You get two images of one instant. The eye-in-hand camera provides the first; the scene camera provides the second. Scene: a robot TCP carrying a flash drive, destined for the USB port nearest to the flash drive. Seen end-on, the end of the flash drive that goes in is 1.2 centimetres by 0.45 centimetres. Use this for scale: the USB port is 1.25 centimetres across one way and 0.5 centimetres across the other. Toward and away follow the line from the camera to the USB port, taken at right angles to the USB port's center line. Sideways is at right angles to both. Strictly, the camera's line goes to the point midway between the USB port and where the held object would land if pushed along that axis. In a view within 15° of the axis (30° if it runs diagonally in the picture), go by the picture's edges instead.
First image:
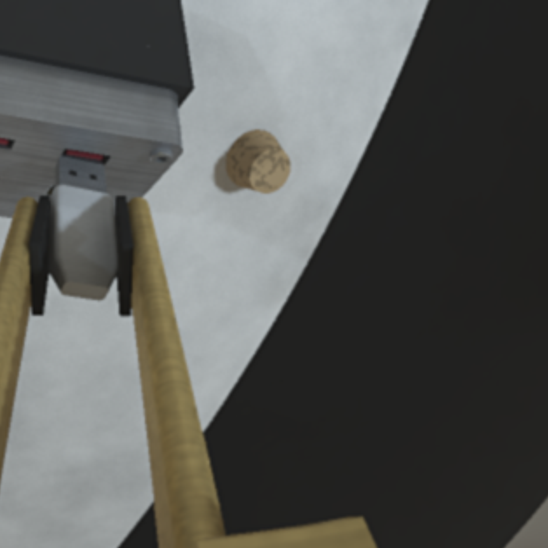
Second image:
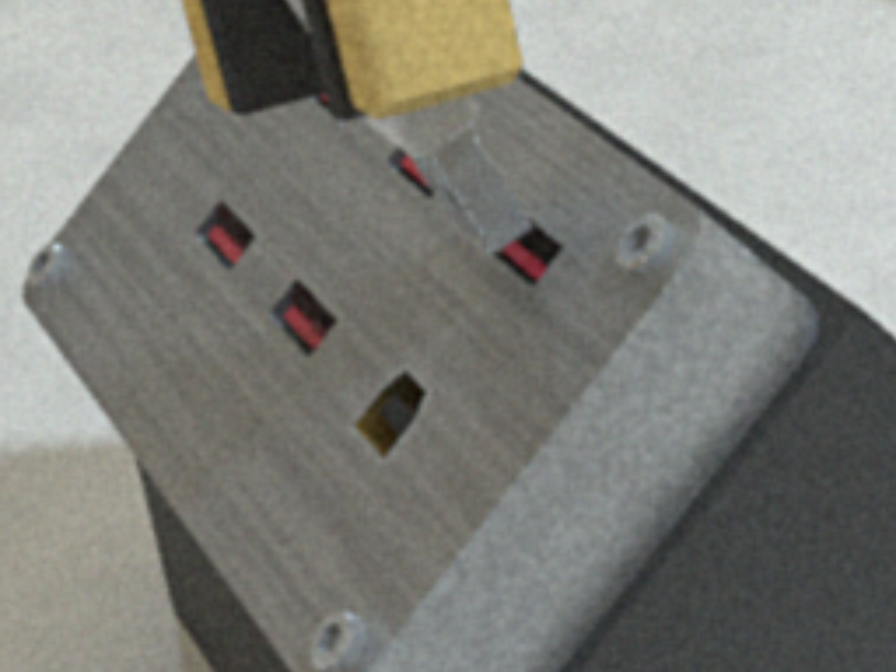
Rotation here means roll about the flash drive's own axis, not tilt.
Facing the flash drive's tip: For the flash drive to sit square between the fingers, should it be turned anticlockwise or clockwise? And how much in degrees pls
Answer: 18° clockwise
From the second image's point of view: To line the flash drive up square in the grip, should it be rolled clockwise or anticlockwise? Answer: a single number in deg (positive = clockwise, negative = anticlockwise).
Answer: -18
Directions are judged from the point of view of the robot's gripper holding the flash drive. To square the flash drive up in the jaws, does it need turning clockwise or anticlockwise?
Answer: Anticlockwise
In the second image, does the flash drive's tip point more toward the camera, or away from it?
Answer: Away
